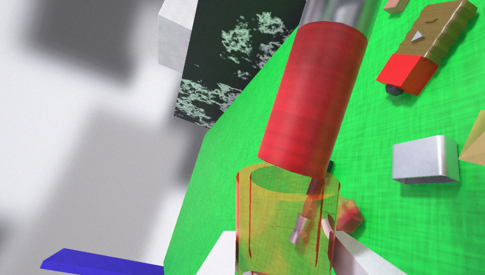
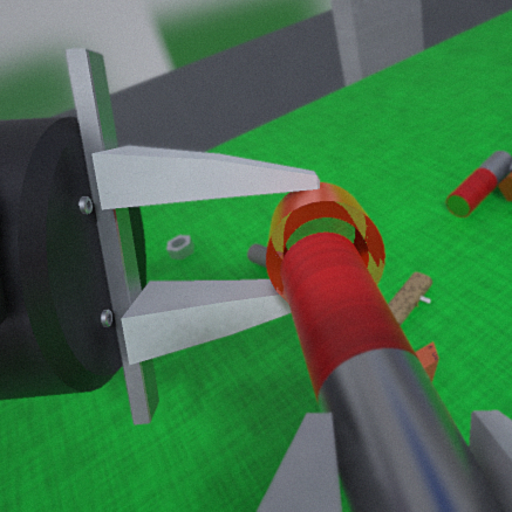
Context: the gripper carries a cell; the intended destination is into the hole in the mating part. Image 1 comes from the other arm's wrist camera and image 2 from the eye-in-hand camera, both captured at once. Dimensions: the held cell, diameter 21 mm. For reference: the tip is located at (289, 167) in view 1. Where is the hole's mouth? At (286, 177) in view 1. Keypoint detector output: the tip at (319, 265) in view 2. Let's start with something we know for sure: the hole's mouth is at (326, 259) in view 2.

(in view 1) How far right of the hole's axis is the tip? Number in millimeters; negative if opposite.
1
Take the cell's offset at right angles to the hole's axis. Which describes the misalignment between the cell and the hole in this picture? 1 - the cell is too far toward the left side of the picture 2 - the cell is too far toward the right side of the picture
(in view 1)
2
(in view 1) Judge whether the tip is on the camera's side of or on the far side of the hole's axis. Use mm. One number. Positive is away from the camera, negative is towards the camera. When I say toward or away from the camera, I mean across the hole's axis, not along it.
-2
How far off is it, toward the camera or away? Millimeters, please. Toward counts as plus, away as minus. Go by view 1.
+2 mm
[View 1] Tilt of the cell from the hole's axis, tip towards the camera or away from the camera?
Towards
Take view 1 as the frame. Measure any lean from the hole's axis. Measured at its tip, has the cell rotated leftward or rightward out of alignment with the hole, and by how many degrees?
Leftward, 14°
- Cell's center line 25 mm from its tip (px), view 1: (314, 90)
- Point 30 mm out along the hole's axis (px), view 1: (291, 81)
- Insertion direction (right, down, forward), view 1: [-0.01, 0.98, 0.21]
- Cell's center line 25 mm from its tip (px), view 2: (347, 331)
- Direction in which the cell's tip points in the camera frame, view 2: [-0.24, -0.51, 0.83]
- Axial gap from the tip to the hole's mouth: 4 mm
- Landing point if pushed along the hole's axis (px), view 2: (318, 261)
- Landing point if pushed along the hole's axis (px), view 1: (288, 179)
